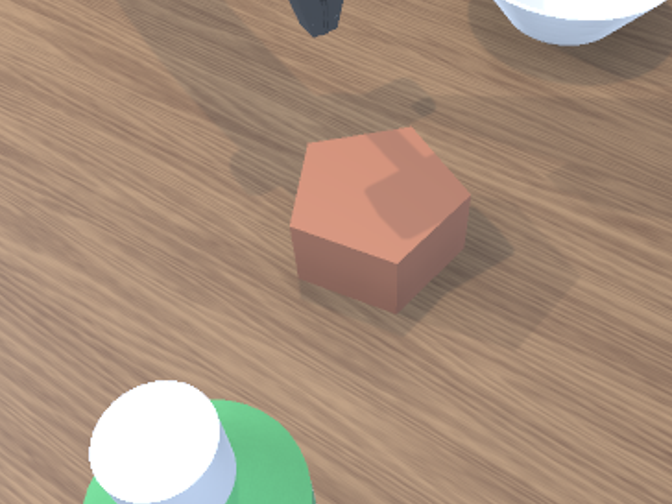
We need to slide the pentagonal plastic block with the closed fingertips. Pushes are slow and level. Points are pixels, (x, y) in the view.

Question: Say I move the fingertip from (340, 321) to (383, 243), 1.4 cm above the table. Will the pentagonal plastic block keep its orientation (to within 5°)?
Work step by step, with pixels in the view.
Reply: In the view, it goes mostly up.
The center of mass is at (376, 216). Projected to the push's height, it's at (376, 224).
The push's line passes right of the center of mass.
Pushing up, right of the center of mass, turns it counterclockwise.
Answer: No
